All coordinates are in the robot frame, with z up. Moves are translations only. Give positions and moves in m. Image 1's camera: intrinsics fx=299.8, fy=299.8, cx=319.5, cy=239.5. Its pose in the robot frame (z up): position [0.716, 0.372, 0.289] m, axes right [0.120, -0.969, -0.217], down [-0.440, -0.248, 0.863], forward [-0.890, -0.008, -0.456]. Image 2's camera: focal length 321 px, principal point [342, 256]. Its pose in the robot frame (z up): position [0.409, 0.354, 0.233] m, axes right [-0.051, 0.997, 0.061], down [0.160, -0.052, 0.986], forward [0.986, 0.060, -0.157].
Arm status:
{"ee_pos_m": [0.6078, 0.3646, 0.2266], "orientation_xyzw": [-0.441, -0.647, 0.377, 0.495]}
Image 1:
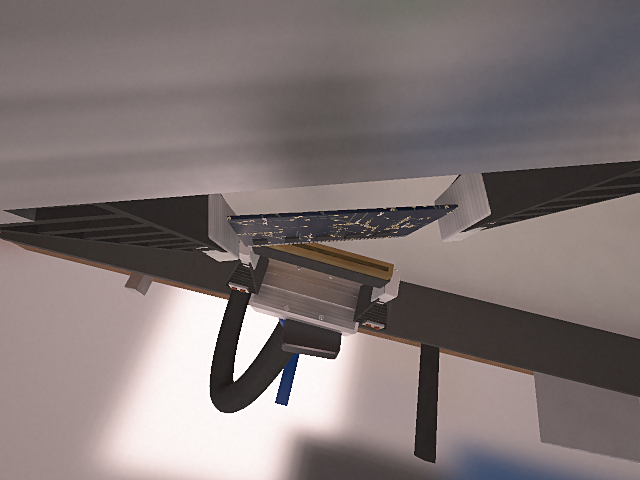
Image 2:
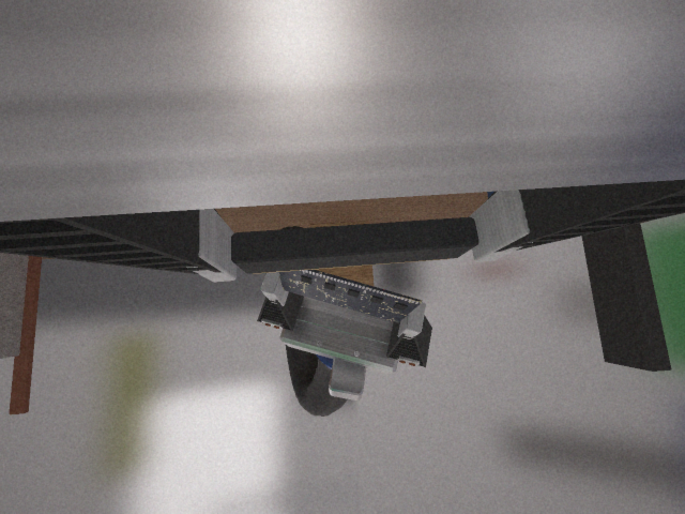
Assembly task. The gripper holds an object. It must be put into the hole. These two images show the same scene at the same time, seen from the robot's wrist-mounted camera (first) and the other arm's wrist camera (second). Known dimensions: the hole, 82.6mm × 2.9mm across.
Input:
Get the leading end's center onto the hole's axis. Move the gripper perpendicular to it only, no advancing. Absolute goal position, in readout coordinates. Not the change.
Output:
[0.6083, 0.3644, 0.2218]

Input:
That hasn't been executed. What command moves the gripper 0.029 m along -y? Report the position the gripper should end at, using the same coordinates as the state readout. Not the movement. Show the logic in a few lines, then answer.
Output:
Now at [0.6078, 0.3646, 0.2266]
Move by [0.0000, -0.0290, 0.0000]
x: 0.6078 + 0.0000 = 0.6078
y: 0.3646 - 0.0290 = 0.3356
z: 0.2266 + 0.0000 = 0.2266
Final answer: [0.6078, 0.3356, 0.2266]
